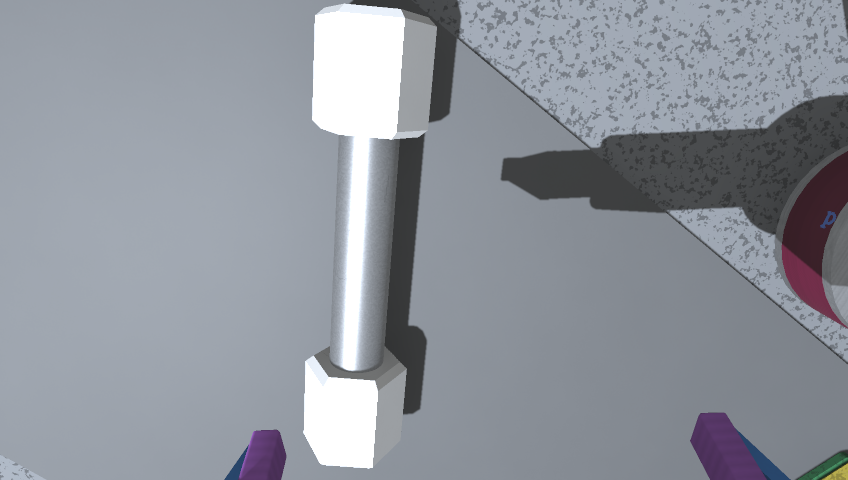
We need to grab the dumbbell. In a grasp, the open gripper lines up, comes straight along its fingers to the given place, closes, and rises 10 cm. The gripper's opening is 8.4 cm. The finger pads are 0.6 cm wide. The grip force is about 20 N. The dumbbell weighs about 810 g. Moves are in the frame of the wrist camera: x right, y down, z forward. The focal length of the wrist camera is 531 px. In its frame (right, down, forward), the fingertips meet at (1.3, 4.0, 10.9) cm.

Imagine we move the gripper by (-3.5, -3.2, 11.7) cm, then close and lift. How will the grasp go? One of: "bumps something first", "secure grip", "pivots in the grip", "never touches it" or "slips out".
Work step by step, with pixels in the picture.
Open fingertips: (274, 264) and (470, 255)
Their height above the table: 1.8 cm
Way in: clear.
The fingers overlap it by 1.5 cm from their tips.
Width at the pads: 2.4 cm
Once gripped, the pads press on it about 5° from head-on.
Weight: about 810 g
Center of mass: (362, 253)
The pads can hold that.
Answer: secure grip

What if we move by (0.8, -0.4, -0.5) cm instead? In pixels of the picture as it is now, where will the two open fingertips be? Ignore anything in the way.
(319, 432) and (749, 416)

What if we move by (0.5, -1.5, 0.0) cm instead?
(310, 371) and (720, 354)
